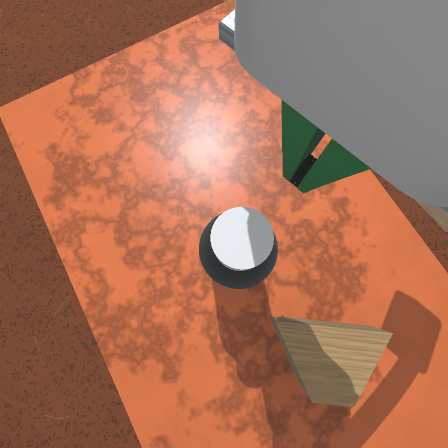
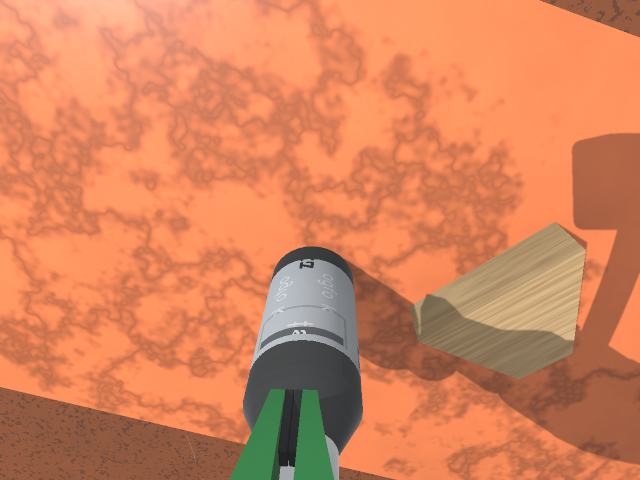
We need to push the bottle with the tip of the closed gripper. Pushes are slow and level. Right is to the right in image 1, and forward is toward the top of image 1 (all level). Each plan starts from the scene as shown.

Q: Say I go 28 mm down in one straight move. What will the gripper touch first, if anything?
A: Nothing

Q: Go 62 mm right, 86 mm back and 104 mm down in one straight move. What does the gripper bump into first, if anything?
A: The trapezoidal block

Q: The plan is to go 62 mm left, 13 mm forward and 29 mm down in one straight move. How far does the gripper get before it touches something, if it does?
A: All the way
